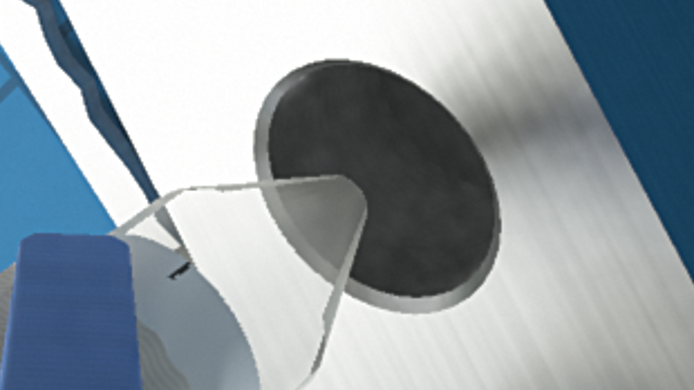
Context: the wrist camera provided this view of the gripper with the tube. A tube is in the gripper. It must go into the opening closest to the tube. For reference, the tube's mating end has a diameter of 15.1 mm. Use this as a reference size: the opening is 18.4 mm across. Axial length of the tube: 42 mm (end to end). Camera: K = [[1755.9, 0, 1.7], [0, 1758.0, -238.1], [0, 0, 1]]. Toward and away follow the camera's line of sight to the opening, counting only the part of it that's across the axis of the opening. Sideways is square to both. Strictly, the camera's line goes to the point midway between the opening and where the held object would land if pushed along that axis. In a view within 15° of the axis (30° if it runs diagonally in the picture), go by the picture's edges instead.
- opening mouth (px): (370, 187)
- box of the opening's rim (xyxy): [262, 70, 488, 303]
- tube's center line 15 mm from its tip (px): (216, 302)
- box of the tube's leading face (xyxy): [322, 175, 367, 224]
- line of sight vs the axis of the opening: 41°
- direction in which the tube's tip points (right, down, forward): [0.69, -0.28, 0.66]
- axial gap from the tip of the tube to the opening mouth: 3.4 mm
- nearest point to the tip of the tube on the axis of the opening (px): (347, 208)
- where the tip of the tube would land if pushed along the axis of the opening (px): (367, 178)
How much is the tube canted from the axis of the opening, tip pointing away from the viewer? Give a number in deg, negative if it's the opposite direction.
-4
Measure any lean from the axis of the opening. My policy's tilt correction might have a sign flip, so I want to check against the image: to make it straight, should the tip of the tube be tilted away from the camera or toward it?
The tip should be tilted away from the camera.
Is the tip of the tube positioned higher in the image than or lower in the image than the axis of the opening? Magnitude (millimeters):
0.6 mm higher
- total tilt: 5°
